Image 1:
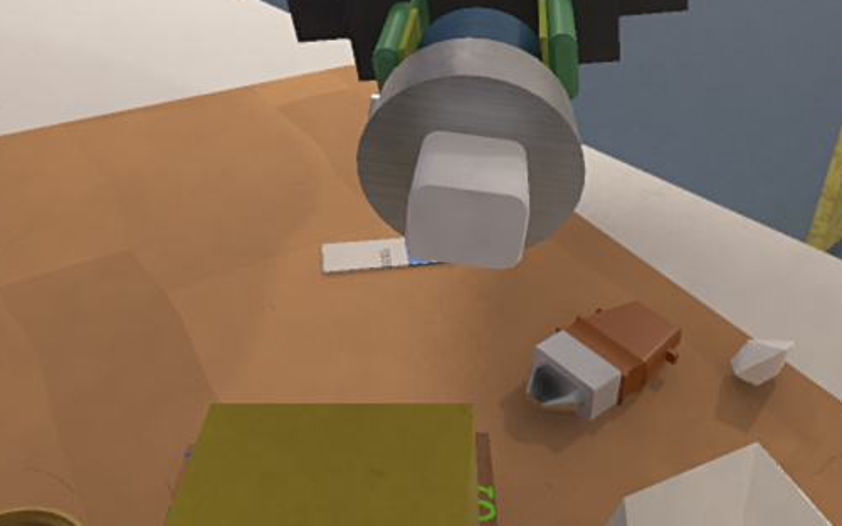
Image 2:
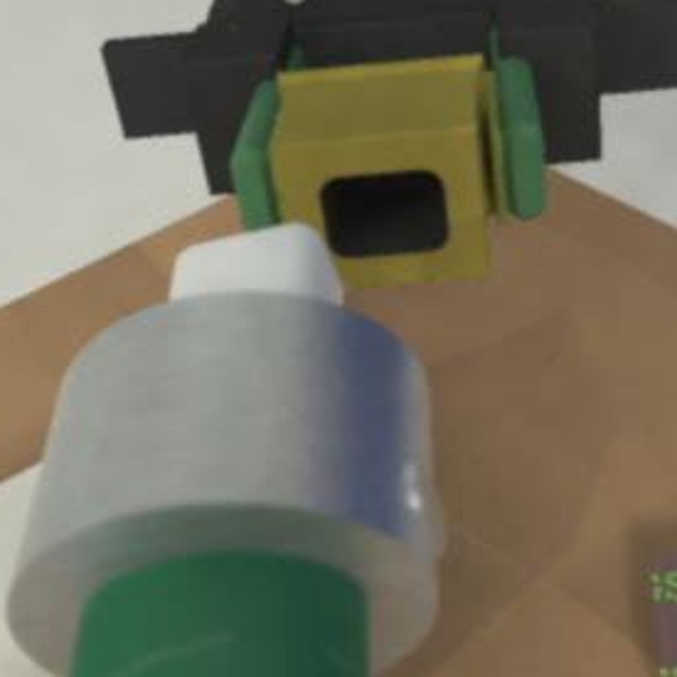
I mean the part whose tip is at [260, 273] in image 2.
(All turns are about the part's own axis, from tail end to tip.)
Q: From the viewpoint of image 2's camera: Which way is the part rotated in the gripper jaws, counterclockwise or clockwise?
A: Counterclockwise
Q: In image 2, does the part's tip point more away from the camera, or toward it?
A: Away
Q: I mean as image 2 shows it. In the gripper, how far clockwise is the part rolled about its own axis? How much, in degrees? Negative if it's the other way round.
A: -13
